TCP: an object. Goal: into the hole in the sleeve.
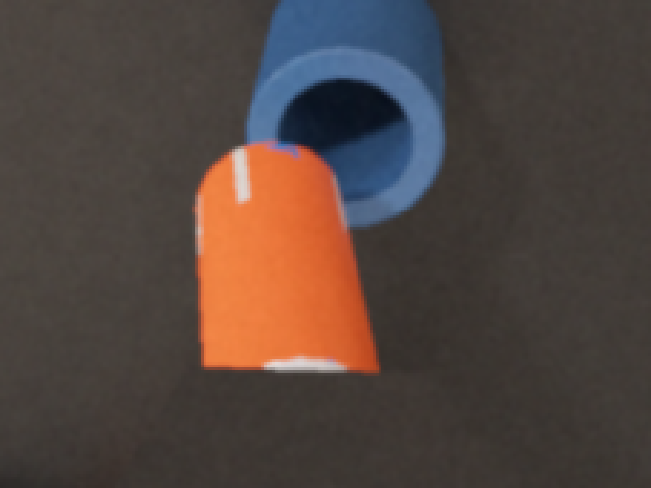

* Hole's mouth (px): [344, 140]
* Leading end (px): [268, 203]
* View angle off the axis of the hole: 28.3°
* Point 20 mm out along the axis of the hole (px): [334, 240]
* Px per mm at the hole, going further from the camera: 8.2
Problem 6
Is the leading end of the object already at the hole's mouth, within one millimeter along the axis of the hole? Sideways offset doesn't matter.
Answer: No
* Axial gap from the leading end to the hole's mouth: 14.5 mm
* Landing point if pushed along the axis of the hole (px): [281, 134]
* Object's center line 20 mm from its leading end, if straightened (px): [245, 324]
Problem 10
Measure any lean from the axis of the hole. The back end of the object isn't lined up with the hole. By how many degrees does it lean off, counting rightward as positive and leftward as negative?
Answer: +9.8°
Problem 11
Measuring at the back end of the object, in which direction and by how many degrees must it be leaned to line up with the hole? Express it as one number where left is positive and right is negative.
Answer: +9.8°
